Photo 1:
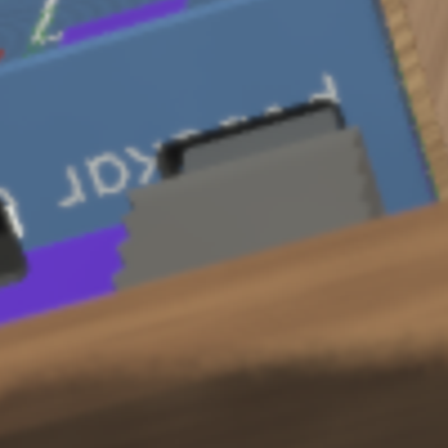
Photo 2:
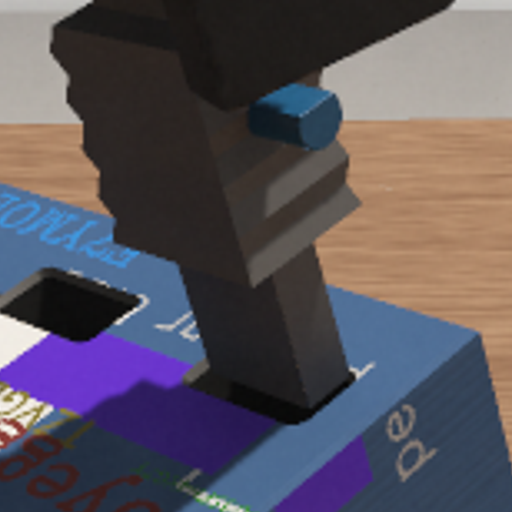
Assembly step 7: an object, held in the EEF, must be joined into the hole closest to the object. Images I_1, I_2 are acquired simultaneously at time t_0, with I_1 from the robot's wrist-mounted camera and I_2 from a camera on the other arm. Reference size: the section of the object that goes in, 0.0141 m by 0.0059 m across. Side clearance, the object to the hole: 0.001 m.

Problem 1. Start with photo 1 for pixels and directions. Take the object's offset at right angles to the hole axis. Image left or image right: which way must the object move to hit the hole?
Image left

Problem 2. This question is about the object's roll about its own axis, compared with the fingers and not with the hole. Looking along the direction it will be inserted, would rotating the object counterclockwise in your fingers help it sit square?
No

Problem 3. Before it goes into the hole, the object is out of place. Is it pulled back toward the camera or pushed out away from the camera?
Pulled back
